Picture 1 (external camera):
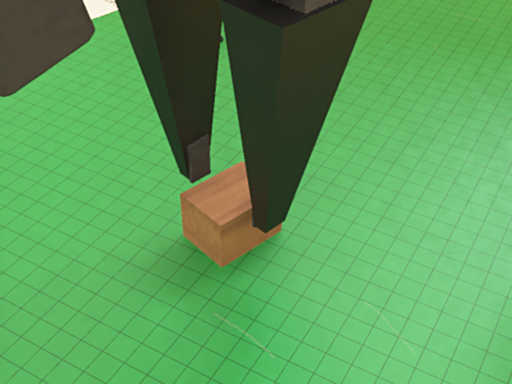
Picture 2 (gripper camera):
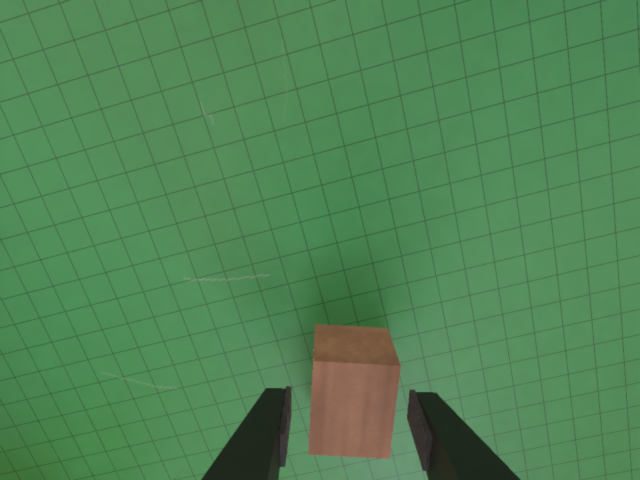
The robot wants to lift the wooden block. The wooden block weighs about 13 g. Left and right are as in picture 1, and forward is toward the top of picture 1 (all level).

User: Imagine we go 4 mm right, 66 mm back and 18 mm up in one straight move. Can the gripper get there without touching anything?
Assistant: No
